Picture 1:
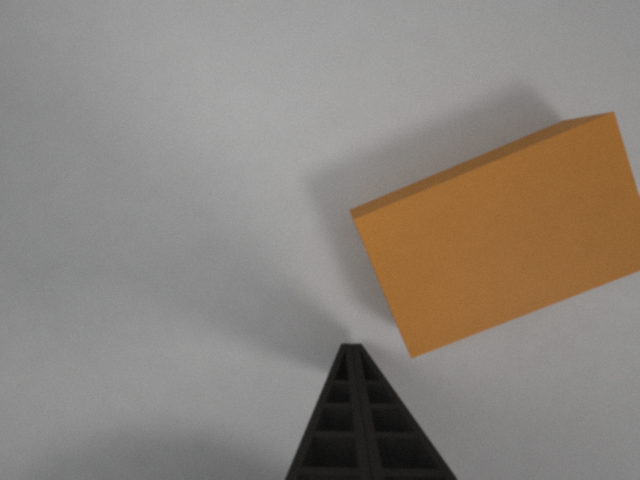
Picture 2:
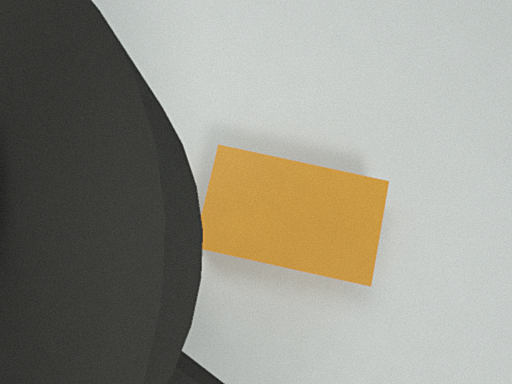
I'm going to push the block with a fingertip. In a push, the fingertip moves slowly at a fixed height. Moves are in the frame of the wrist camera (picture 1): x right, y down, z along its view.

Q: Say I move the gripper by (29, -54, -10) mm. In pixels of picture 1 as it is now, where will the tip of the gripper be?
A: (439, 211)

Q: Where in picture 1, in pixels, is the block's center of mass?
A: (490, 234)

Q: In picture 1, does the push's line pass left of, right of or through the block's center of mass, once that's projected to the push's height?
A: Left of it

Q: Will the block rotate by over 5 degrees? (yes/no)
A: yes

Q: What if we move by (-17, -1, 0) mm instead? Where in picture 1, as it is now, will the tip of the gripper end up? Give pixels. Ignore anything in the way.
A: (302, 361)
